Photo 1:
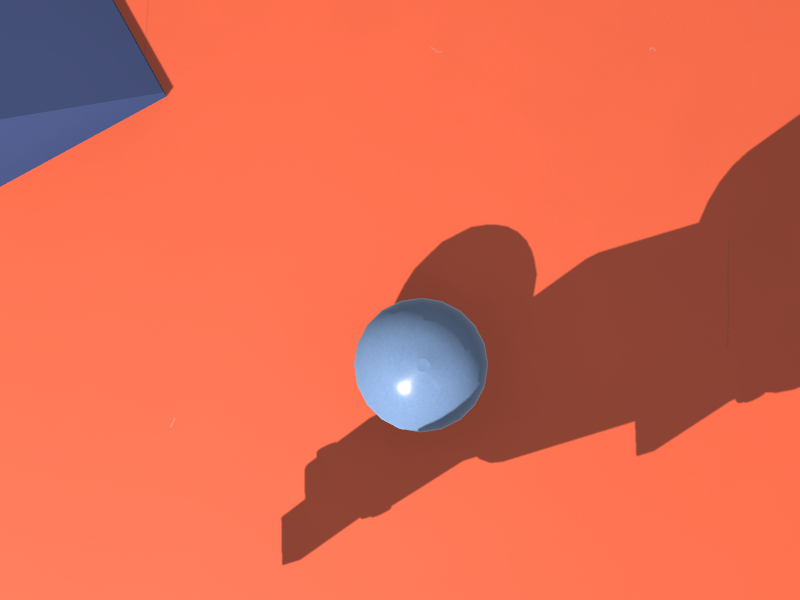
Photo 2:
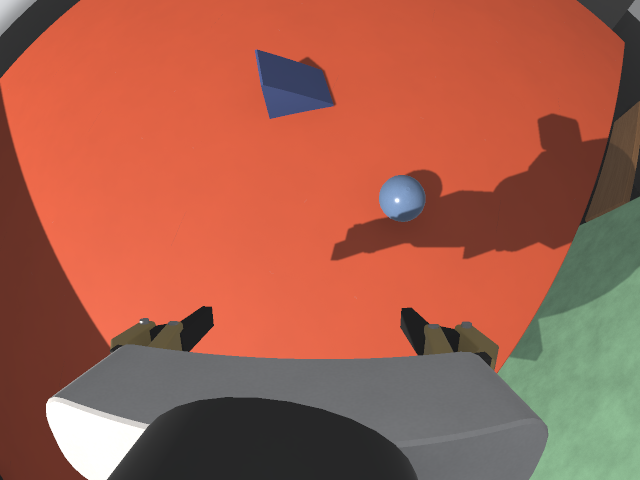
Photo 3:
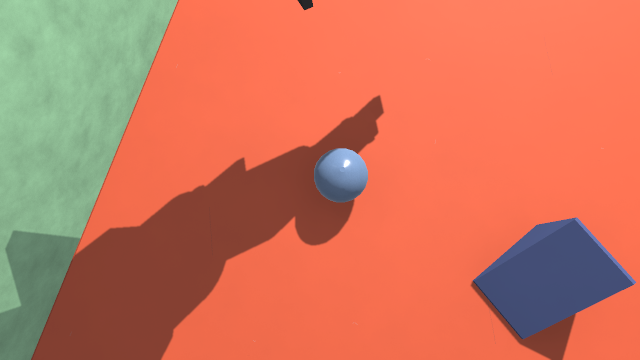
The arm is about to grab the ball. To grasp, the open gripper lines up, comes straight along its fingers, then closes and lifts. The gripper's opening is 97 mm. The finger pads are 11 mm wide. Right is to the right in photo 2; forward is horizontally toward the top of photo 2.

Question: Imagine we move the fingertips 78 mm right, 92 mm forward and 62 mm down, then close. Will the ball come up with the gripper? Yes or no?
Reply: Yes

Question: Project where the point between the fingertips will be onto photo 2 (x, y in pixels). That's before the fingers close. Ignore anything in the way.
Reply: [411, 195]

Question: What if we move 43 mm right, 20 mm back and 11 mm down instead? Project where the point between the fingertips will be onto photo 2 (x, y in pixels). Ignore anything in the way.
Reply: [386, 355]

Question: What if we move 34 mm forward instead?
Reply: [305, 252]

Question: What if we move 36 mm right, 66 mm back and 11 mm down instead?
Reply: [372, 434]

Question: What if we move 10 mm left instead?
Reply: [284, 319]
